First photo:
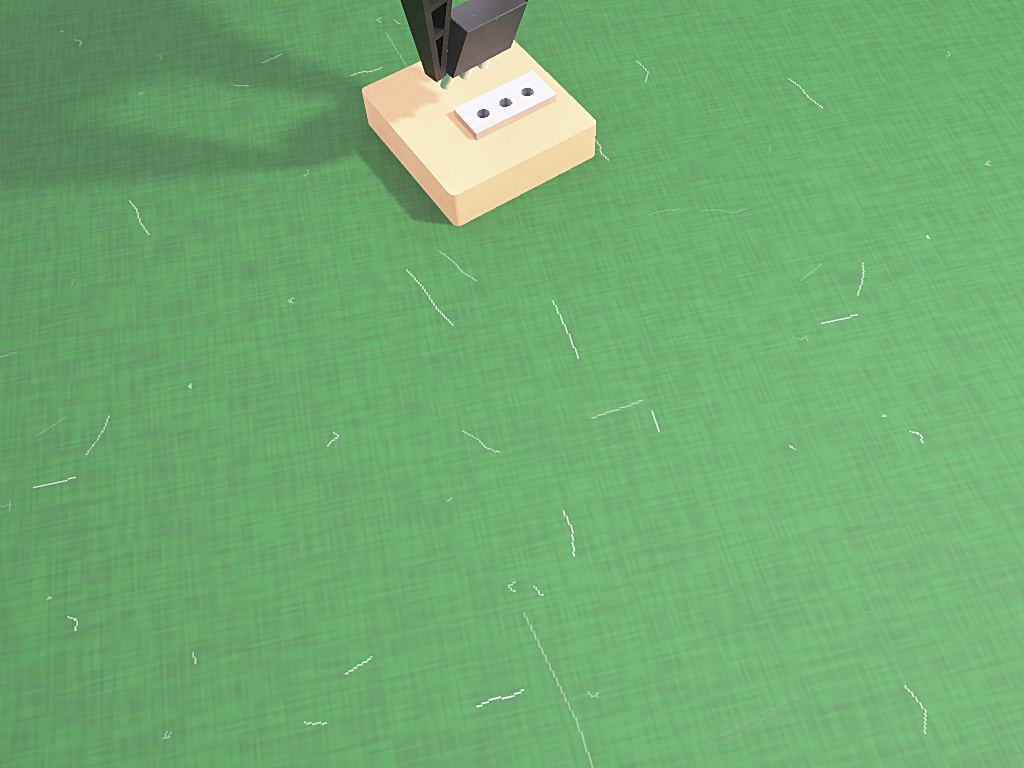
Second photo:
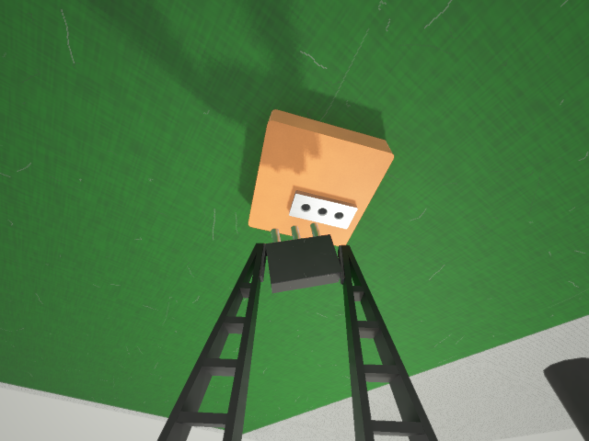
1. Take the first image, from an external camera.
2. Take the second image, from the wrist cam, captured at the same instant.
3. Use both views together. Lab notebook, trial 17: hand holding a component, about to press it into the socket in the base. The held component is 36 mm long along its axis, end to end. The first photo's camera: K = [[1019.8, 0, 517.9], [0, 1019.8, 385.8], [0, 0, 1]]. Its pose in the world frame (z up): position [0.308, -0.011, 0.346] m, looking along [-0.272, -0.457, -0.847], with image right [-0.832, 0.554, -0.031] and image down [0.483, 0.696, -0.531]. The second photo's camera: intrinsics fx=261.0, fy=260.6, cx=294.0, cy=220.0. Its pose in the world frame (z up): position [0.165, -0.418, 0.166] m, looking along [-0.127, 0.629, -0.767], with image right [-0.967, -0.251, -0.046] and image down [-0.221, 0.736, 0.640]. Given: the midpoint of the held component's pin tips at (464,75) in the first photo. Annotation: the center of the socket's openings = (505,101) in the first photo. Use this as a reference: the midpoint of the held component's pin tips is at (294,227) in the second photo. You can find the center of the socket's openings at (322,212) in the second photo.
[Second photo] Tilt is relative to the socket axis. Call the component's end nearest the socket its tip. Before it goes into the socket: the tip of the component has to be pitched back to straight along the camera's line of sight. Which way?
Away from the lens

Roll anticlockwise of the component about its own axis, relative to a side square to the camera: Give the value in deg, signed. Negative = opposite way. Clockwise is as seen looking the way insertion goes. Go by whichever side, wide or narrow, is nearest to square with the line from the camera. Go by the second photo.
-8

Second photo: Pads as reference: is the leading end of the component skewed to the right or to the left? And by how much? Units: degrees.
left, 12°

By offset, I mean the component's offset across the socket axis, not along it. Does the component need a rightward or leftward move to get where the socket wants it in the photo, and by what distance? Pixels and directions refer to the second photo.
Rightward, 18.1 mm

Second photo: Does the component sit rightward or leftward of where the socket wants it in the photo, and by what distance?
Leftward, 18.1 mm

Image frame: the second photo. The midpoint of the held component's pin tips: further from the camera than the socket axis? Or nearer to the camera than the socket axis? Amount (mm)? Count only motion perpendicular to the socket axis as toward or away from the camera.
nearer, 6.4 mm

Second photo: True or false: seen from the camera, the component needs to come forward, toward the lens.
False

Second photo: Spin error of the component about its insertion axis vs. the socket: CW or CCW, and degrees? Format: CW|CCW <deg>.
CCW 15

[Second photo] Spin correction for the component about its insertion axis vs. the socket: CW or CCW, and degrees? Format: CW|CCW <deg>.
CW 15

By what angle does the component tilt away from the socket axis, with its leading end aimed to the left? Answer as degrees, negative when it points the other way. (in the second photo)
12

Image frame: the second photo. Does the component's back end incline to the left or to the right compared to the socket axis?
right
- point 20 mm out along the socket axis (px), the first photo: (503,66)
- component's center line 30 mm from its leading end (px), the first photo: (482,19)
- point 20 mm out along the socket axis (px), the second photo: (323,231)
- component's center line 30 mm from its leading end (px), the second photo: (304,272)
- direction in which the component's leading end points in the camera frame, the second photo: [-0.18, -0.79, 0.58]
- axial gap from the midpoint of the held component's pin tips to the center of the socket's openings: 23.6 mm
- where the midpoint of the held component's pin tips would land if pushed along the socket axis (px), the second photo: (296,204)
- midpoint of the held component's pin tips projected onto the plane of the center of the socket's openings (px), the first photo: (468,117)
